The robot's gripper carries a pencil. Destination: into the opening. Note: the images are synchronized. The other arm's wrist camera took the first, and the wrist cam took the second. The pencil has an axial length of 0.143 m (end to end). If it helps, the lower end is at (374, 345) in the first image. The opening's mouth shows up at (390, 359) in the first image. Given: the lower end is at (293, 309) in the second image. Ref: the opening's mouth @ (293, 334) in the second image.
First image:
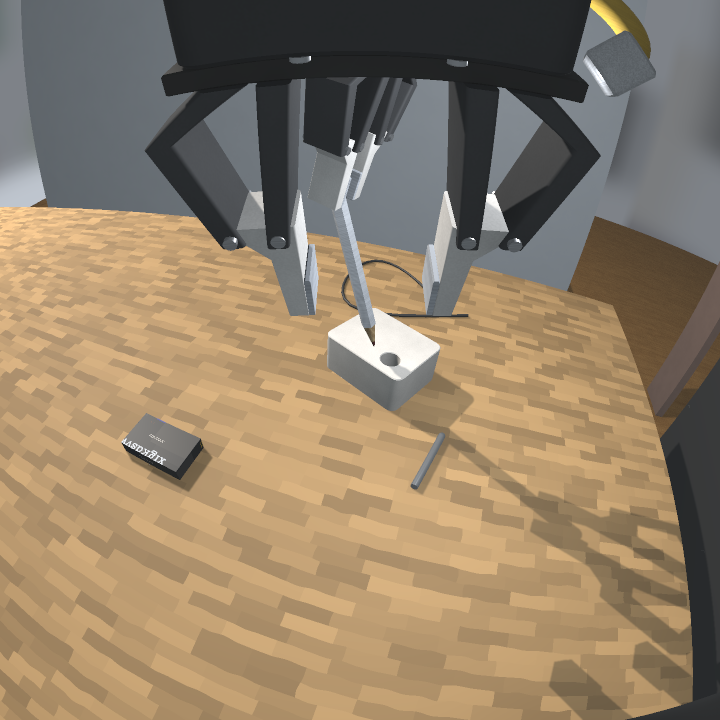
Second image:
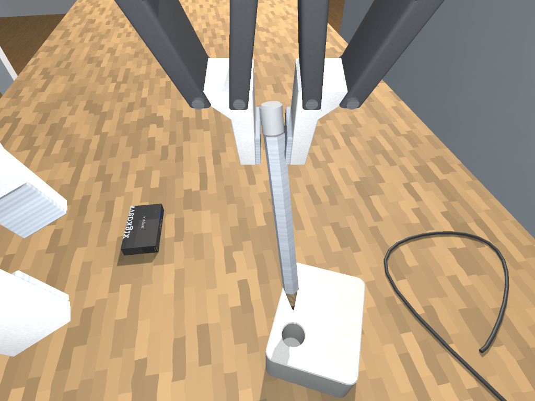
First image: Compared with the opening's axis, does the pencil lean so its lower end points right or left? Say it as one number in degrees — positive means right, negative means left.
16
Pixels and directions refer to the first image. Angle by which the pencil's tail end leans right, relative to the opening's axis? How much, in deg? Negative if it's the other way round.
-16
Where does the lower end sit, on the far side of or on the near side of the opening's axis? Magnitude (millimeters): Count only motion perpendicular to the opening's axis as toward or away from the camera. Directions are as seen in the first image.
5.0 mm to the far side
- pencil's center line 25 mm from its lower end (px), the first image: (367, 319)
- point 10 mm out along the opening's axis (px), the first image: (392, 349)
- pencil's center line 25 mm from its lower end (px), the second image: (290, 284)
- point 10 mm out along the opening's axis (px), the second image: (294, 328)
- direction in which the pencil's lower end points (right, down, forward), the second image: [0.12, 0.84, 0.52]
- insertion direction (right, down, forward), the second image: [0.00, 0.69, 0.73]
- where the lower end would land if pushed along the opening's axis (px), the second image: (292, 313)
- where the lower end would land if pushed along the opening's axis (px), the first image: (373, 352)
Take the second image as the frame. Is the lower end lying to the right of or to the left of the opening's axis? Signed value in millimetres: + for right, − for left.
-3.0
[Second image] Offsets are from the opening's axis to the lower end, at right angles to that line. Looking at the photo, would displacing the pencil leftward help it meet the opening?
No
